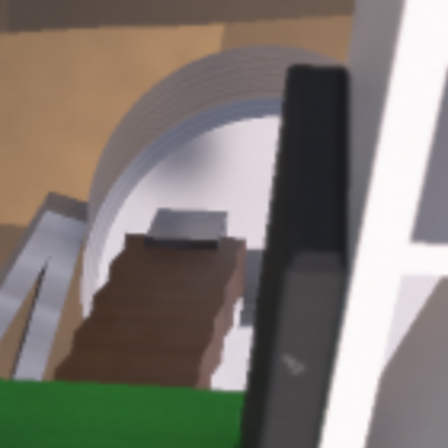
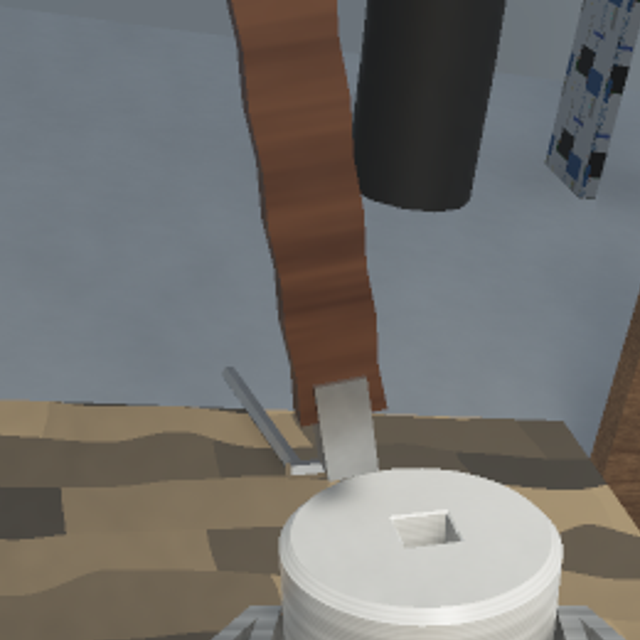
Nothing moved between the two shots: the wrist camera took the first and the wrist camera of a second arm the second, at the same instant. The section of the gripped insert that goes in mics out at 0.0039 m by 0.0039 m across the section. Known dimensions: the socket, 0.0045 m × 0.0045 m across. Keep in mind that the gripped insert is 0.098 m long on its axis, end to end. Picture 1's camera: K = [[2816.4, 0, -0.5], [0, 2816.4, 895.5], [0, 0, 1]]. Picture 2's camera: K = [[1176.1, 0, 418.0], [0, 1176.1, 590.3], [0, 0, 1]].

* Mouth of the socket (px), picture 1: (281, 288)
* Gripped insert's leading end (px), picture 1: (192, 244)
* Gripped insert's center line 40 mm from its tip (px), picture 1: (111, 441)
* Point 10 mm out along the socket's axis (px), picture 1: (289, 338)
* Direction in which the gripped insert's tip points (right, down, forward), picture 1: [0.15, -0.42, 0.89]
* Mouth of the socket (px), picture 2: (426, 528)
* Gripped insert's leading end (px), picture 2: (348, 466)
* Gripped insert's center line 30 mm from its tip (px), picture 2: (288, 49)
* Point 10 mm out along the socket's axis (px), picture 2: (429, 413)
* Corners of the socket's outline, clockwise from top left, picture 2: (391, 517), (446, 511), (461, 540), (405, 547)
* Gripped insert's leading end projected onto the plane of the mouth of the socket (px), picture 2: (349, 513)
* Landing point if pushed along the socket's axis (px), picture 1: (191, 224)

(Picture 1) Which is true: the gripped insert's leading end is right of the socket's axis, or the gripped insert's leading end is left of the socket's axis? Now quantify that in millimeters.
Left, 5 mm

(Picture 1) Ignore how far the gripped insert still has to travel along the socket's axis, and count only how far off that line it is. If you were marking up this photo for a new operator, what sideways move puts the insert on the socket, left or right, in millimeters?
Right, 5 mm

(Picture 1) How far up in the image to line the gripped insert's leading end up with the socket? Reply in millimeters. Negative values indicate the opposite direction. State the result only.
-4

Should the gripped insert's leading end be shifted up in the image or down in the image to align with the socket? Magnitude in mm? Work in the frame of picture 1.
Down, 4 mm

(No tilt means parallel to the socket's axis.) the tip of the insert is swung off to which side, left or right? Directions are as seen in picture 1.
right

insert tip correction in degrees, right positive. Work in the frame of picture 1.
-6.1

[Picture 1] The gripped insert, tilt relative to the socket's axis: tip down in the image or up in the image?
Down

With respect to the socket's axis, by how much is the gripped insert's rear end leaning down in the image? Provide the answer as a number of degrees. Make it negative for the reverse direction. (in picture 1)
-2.3
